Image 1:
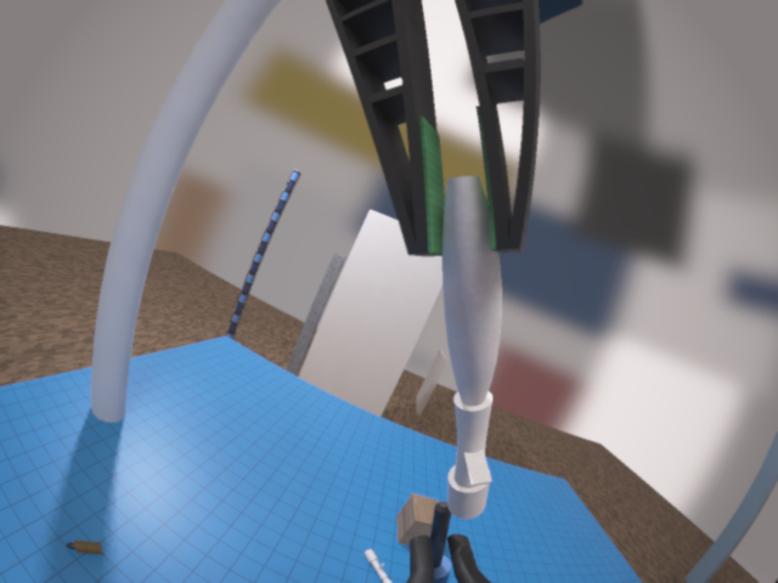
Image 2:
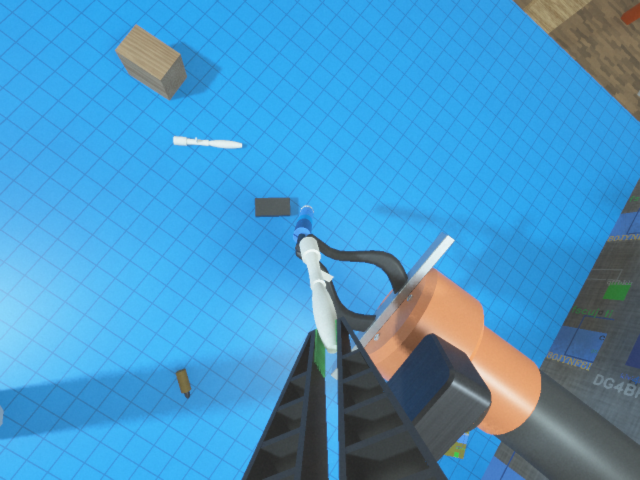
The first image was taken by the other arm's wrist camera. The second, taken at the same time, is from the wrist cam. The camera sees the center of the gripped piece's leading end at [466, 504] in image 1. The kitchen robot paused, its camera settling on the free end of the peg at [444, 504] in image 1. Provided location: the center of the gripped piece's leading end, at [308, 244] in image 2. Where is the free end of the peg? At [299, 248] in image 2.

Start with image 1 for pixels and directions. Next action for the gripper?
Swing the gripped piece's back end 4° right and 18° farther from the camera, pivoting on its leading end. Shift the gripped piece 6.8 mm left and 1.0 mm farther from the camera. Then slide it straight on.
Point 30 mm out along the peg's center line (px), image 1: [454, 421]
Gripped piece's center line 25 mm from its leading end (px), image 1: [470, 453]
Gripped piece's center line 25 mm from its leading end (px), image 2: [313, 266]
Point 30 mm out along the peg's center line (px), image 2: [296, 263]
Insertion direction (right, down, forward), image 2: [0.00, -0.25, 0.97]
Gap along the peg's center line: 1.8 mm
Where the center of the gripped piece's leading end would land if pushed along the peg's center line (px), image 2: [308, 243]
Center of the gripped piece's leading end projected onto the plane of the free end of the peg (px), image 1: [465, 508]
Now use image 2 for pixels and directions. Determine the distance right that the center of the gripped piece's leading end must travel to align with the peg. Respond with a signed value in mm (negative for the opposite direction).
-5.2
